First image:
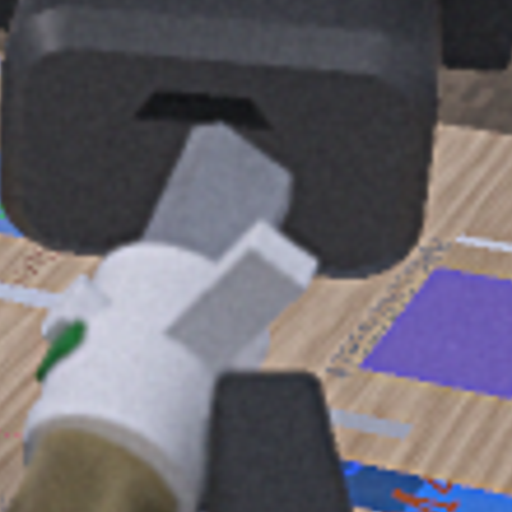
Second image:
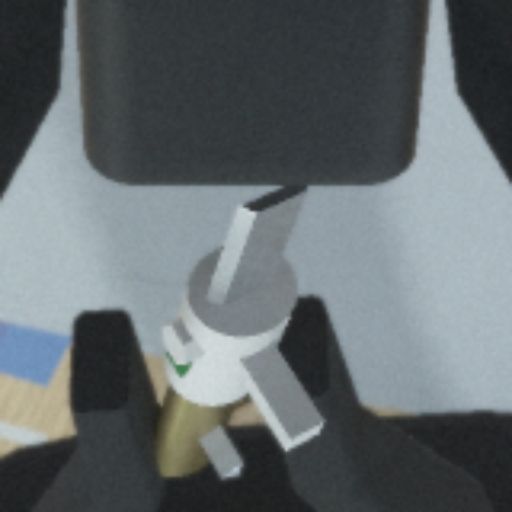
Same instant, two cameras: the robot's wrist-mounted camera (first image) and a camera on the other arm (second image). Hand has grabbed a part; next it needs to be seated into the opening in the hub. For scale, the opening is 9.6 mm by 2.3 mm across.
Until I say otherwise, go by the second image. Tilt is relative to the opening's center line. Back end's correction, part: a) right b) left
a
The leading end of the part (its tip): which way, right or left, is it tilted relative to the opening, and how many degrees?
Right, 11°
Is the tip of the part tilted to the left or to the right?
The tip is tilted to the right.
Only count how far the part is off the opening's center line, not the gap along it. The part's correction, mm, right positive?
-3 mm
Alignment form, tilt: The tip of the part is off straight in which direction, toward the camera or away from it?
The tip is off straight by 8° toward the camera.
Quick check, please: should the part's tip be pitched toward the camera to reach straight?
No
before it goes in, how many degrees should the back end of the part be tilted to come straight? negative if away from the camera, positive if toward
+8°
